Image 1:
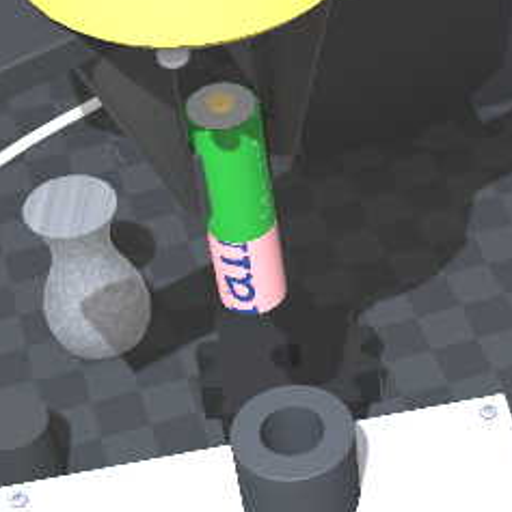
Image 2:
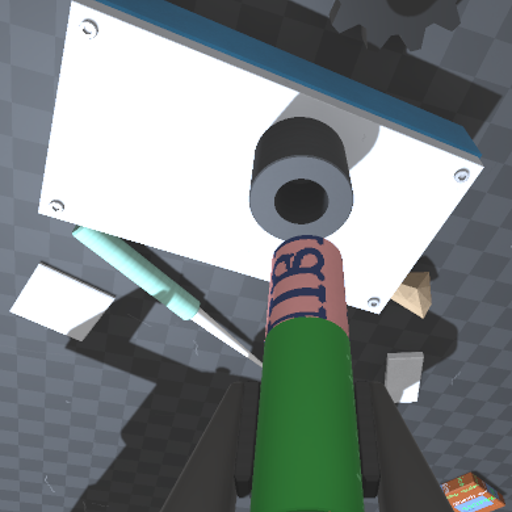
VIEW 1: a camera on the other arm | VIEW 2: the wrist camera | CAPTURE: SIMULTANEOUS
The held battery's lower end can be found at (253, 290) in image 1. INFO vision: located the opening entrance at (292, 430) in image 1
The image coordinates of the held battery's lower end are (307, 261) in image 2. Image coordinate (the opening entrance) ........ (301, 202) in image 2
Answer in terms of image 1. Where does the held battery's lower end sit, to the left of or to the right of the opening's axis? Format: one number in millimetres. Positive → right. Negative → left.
-4.0

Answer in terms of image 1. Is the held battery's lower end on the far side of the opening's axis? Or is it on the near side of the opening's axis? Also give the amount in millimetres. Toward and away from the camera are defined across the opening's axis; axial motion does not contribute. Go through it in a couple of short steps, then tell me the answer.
Image 1: tip at (253, 290), opening at (292, 430)
Image 2: tip at (307, 261), opening at (301, 202)
Let g be the gap along the axis, d the offset away from image 1's camera, and s the offset to the right in image 1
s ≈ -4.0 mm
In image 1 it looks 30.8 mm out along the axis: 0.65 g + 0.76 d + 0.01 s = 30.8
In image 2 it looks 12.0 mm out along the axis: 0.55 g - 0.74 d + 0.39 s = 12.0
Solving: g = 36.8 mm, d = 9.1 mm
Final answer: 9.1 mm to the far side

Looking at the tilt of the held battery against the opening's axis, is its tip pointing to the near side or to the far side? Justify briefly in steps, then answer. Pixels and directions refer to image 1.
If it were straight, the held battery would be seen about 46° from end-on
It's seen about 44° from end-on
Its back end leans 46 - 44 = 2° to the near side, so its tip points to the far side
Final answer: Far side
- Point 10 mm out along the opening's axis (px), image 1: (288, 402)
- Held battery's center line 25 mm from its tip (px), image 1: (238, 204)
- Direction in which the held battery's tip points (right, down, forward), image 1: [0.04, 0.58, 0.82]
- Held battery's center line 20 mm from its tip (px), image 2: (307, 339)
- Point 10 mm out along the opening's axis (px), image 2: (302, 223)
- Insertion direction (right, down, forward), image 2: [-0.03, -0.56, 0.83]
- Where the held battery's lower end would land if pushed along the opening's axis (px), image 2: (303, 170)
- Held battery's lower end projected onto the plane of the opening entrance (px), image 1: (270, 403)

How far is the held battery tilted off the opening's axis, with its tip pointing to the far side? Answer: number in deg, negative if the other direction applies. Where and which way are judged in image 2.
-1
